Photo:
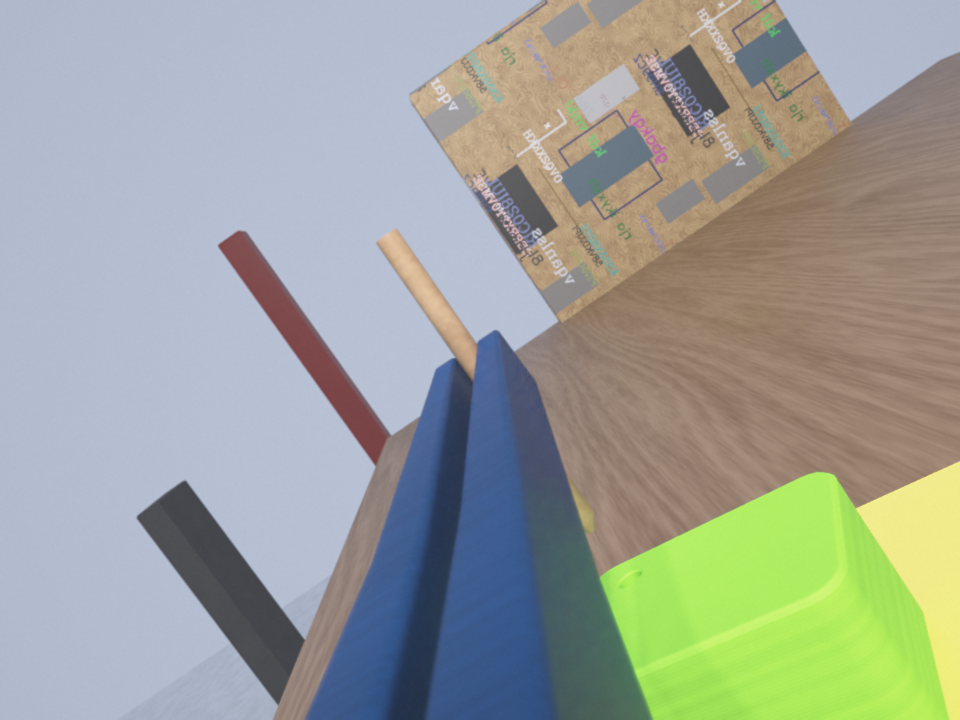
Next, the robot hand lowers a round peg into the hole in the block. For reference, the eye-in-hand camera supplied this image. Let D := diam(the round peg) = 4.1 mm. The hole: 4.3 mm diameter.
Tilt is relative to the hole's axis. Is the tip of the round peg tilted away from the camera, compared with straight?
No
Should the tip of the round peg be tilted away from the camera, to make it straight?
Yes
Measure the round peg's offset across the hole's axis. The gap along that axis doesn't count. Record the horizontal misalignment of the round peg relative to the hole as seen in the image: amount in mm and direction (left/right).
1 mm left
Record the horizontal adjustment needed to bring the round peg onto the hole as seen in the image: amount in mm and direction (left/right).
1 mm right
